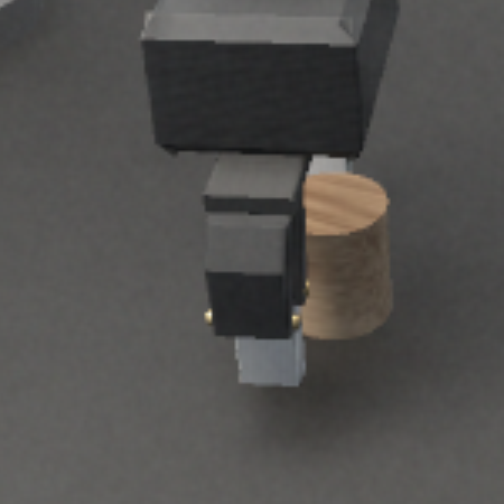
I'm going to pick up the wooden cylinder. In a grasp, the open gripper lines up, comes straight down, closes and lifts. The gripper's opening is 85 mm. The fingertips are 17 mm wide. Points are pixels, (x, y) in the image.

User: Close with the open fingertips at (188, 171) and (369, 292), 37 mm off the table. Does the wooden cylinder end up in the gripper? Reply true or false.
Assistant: false
